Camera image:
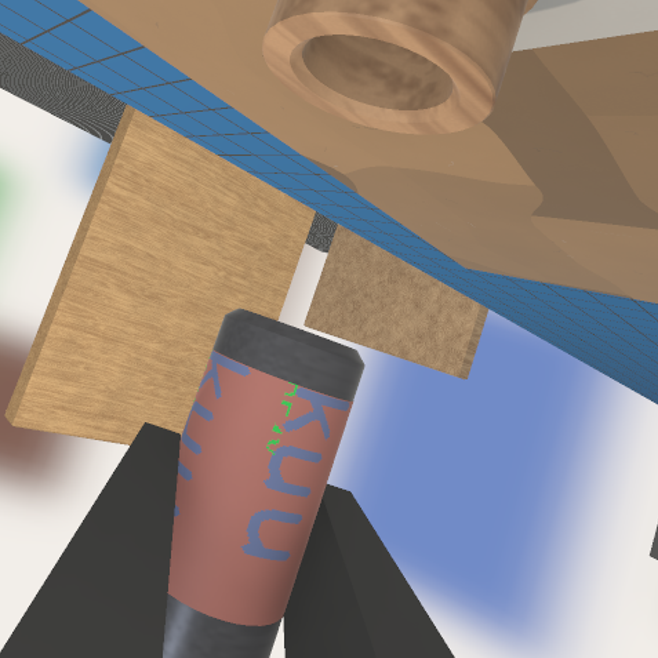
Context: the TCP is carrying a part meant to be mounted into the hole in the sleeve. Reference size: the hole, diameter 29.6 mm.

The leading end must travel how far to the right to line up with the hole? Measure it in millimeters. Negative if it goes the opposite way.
-1.8

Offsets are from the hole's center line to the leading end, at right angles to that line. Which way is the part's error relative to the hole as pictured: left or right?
Right

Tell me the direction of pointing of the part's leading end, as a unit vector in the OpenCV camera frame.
[0.34, -0.93, 0.11]

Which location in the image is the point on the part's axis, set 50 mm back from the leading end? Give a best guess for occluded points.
(201, 608)

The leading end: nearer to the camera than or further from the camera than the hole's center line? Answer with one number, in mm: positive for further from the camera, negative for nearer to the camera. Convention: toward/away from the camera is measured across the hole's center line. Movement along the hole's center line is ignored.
-3.1

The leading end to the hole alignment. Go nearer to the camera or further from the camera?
Further

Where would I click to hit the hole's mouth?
(371, 83)

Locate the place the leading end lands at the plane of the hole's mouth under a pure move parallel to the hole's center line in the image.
(382, 79)

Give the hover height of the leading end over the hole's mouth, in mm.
49.5 mm

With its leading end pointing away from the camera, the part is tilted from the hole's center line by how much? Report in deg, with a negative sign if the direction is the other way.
0

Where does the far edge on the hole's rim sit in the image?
(362, 111)

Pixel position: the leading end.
(297, 329)

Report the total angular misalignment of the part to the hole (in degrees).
0°
